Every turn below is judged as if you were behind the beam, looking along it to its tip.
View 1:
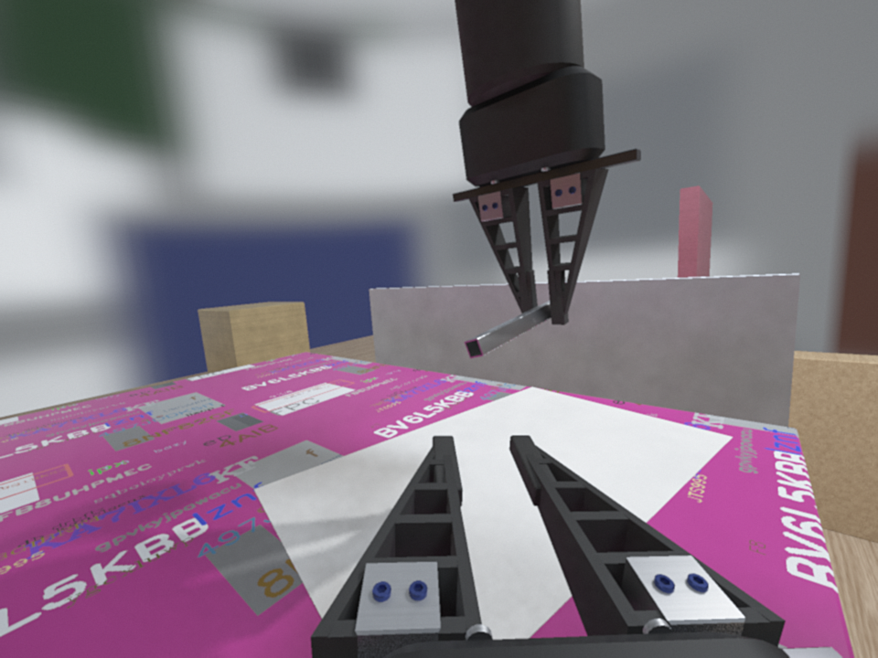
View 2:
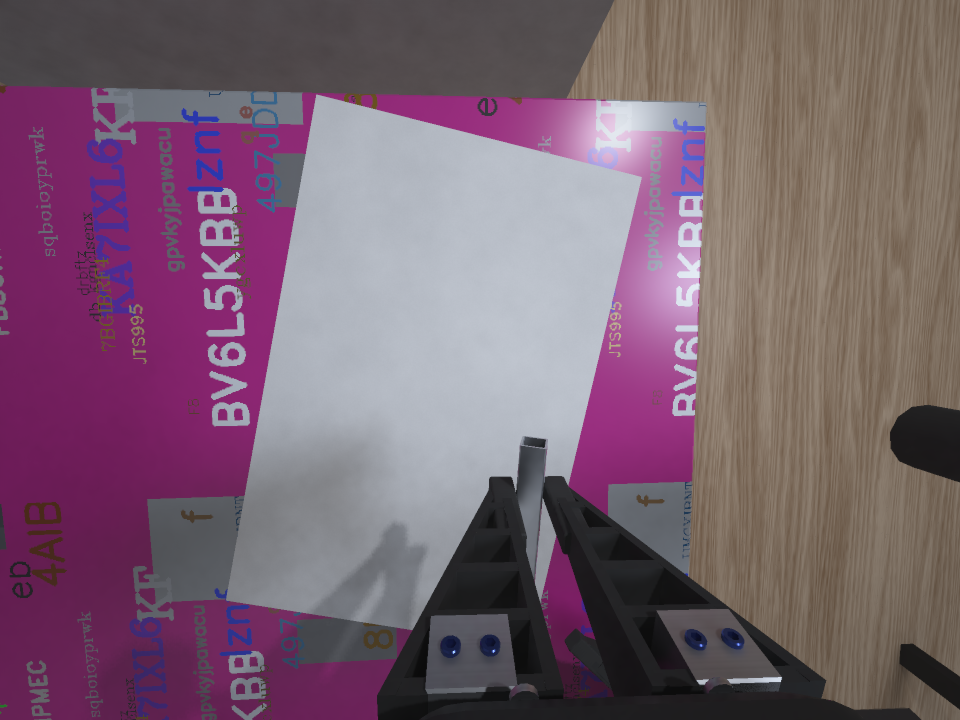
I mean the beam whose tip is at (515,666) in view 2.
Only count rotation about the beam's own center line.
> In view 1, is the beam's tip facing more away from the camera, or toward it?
Toward
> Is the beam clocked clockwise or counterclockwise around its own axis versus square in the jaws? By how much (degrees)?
Clockwise, 16 deg
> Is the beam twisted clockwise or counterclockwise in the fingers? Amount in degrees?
Clockwise, 16 deg
